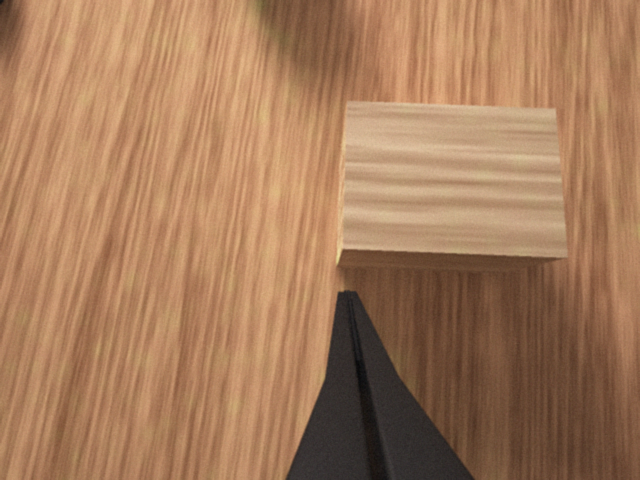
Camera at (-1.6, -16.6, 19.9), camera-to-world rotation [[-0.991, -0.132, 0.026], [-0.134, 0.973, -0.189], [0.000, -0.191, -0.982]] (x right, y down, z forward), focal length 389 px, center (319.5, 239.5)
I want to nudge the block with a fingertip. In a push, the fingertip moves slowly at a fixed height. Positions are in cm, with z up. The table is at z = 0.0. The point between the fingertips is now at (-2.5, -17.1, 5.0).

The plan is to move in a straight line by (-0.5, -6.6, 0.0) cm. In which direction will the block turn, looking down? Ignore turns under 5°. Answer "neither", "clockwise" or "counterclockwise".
clockwise

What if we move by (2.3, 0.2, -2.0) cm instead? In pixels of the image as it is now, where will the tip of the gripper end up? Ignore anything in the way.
(290, 303)
